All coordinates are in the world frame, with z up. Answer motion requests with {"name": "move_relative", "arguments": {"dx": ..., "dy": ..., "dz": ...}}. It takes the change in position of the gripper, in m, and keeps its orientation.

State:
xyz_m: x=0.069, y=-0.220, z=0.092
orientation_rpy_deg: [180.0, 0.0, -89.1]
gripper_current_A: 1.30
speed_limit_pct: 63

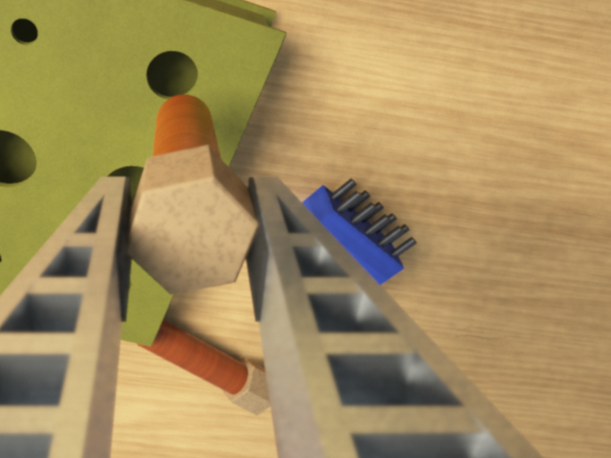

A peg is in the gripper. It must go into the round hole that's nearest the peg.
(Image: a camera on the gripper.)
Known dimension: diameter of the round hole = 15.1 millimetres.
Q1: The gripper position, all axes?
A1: x=0.069, y=-0.220, z=0.092
